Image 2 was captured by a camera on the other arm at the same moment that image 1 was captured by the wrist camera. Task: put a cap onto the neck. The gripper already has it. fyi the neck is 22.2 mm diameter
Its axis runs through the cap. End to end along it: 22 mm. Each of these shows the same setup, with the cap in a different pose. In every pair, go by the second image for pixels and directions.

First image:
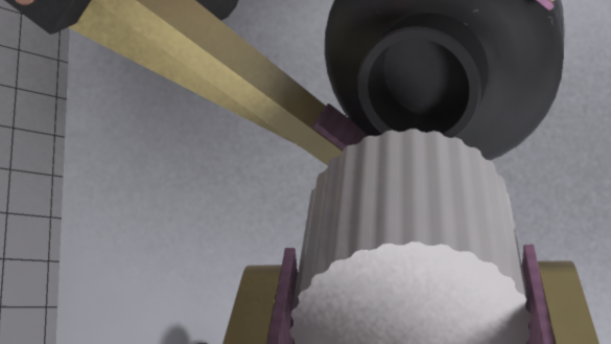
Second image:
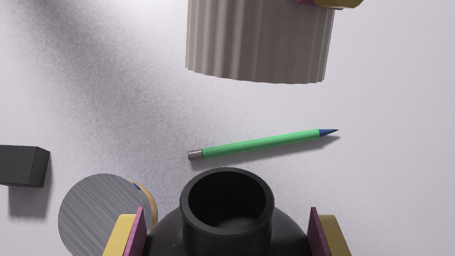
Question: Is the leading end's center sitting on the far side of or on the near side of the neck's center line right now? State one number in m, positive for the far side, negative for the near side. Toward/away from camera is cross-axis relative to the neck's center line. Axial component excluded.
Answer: 0.0097
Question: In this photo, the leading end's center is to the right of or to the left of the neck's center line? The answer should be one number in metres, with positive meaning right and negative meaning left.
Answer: 0.0052
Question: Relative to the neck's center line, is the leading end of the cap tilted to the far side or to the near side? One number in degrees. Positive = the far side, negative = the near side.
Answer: -18
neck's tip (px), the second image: x=227, y=197
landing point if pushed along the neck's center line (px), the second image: x=249, y=170
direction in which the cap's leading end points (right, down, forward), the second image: [-0.08, 0.96, 0.28]

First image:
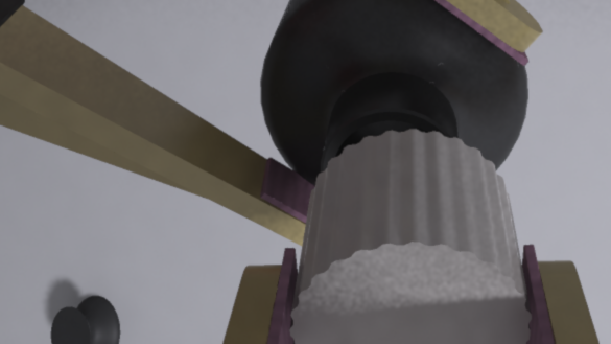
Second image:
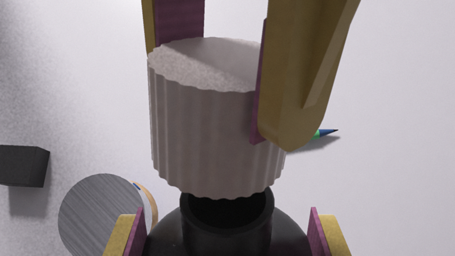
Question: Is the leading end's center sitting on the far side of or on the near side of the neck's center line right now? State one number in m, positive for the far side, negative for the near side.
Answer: 0.0023
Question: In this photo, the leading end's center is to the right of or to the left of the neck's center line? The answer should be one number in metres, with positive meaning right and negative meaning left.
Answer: -0.0019
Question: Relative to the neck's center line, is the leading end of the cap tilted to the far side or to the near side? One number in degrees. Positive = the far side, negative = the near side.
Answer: -4
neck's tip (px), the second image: x=227, y=197
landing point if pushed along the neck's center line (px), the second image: x=219, y=190
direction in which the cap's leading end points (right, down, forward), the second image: [-0.07, 0.86, 0.51]

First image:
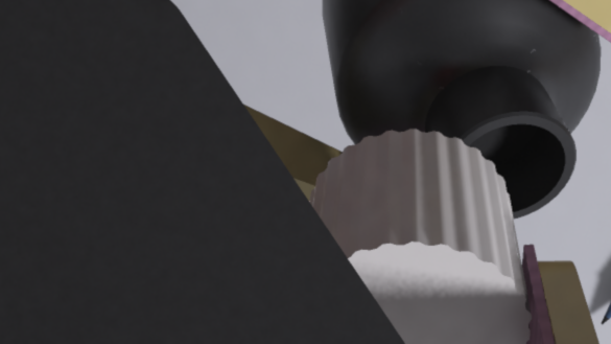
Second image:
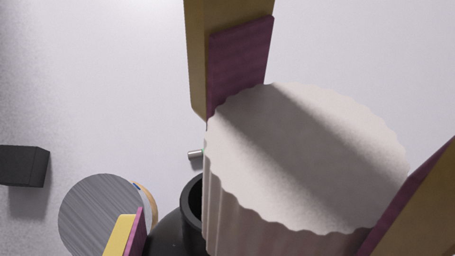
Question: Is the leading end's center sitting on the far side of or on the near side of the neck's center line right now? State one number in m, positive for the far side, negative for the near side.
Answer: -0.0136
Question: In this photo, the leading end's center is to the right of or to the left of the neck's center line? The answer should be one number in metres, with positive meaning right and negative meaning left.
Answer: 0.0111
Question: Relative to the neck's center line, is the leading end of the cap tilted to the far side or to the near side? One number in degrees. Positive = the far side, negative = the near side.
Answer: 9
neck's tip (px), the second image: x=227, y=197
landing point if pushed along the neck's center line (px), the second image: x=275, y=251
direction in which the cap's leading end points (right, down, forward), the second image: [-0.06, 0.72, 0.69]

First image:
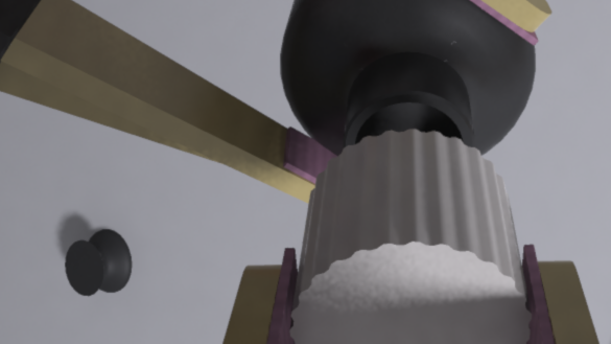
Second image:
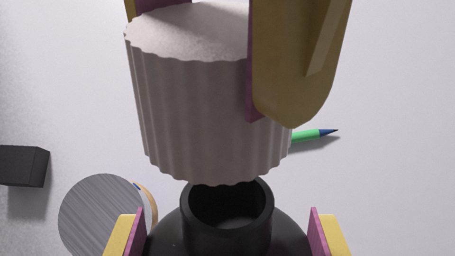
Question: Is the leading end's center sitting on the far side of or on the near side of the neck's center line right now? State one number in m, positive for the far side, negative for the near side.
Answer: -0.0017
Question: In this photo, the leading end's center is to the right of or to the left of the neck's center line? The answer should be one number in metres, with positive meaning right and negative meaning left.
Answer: -0.0020
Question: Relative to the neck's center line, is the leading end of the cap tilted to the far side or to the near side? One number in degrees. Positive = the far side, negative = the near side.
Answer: 0
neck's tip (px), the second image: x=227, y=197
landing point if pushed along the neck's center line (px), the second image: x=218, y=202
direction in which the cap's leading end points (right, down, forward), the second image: [0.00, 0.82, 0.57]

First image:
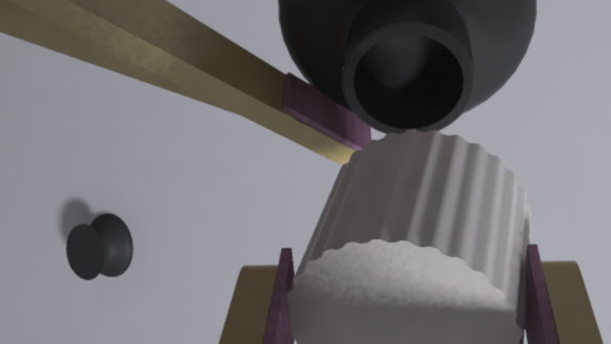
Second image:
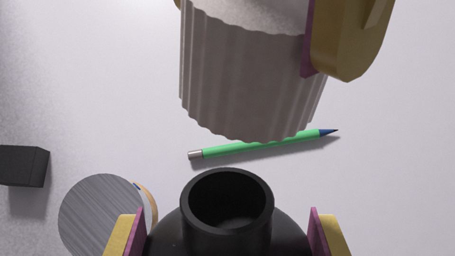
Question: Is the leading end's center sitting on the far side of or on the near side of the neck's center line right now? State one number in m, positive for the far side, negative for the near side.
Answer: 0.0073
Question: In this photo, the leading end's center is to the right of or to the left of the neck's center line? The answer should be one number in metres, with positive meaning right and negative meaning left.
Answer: 0.0040
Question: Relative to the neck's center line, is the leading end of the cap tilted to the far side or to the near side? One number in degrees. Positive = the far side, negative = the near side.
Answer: 8
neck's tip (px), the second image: x=227, y=197
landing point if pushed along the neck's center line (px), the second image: x=244, y=176
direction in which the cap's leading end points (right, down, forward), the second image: [-0.11, 0.72, 0.68]
